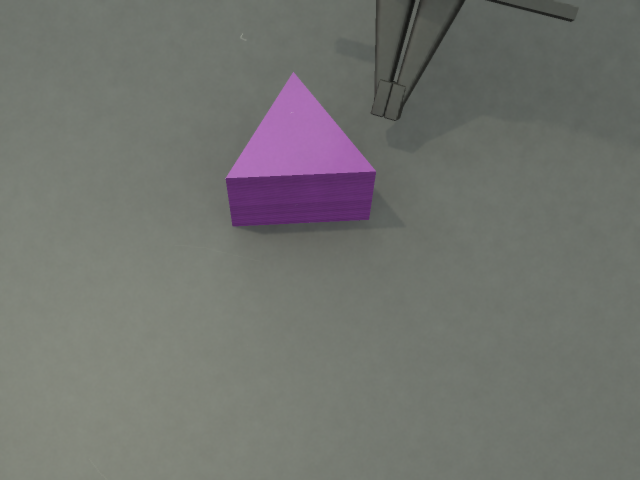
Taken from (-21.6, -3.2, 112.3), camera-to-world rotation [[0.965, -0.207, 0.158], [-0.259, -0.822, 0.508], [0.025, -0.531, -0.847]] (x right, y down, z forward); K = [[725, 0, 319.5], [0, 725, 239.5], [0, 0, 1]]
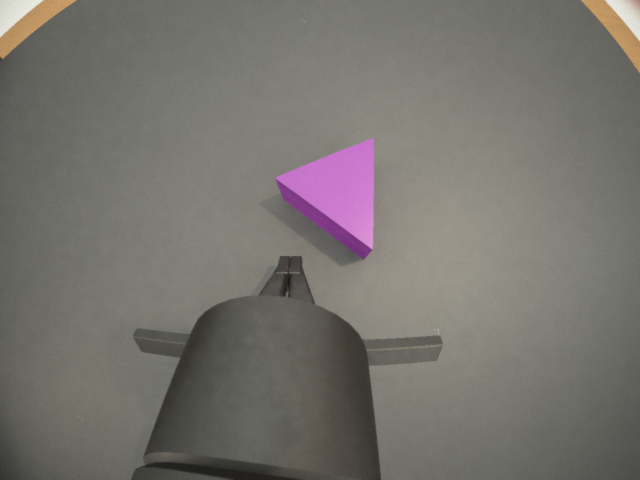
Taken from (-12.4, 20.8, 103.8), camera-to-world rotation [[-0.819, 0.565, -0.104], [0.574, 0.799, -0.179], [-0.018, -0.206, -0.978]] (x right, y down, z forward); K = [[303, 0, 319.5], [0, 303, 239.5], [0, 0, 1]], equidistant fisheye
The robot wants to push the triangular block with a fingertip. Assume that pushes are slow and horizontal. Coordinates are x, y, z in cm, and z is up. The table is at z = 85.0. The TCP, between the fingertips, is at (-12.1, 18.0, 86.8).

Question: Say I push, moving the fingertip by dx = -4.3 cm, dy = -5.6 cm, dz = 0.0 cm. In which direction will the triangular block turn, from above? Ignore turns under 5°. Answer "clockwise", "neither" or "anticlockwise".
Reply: clockwise

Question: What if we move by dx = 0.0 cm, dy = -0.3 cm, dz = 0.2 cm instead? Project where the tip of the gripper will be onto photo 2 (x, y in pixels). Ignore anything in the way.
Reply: (288, 260)

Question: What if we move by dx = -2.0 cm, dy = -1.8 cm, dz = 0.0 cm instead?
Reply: (303, 220)
